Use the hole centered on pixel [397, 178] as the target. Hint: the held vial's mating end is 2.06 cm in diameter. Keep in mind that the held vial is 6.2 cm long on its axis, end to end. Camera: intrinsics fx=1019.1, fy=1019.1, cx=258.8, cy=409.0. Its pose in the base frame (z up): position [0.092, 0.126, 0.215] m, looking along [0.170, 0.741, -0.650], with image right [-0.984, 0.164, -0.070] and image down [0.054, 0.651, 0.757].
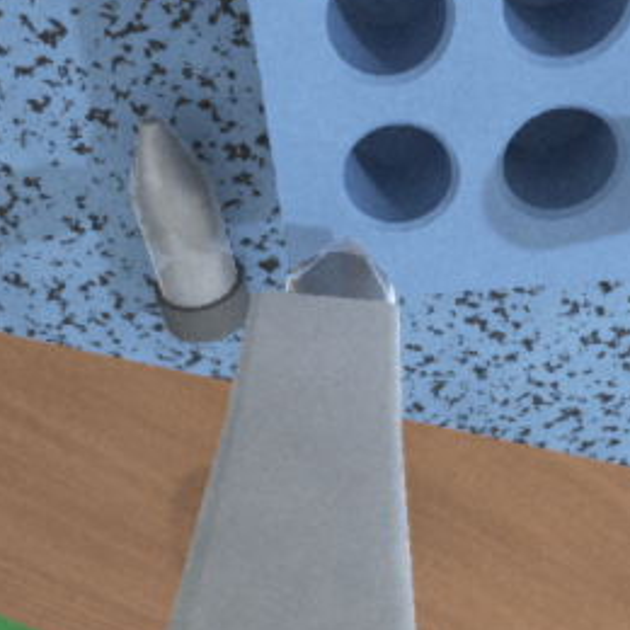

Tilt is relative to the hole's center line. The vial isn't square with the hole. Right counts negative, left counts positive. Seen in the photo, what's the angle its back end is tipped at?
3°

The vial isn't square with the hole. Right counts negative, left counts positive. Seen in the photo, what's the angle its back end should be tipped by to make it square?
-3°

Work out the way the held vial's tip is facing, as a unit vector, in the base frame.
[-0.06, 0.16, -0.99]
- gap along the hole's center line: 5.7 mm

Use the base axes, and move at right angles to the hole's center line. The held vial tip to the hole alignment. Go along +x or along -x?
-x
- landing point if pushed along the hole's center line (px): (348, 231)
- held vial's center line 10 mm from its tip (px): (343, 274)
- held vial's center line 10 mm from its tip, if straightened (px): (346, 274)
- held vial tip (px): (347, 246)
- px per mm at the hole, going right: 5.2

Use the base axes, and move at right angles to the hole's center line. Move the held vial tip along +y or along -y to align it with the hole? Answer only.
-y

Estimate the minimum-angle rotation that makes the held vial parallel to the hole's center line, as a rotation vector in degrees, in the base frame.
[0, -3, -1]

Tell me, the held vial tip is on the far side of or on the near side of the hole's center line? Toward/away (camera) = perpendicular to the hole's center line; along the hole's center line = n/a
far side

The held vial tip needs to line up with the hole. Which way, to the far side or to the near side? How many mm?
11.8 mm to the near side
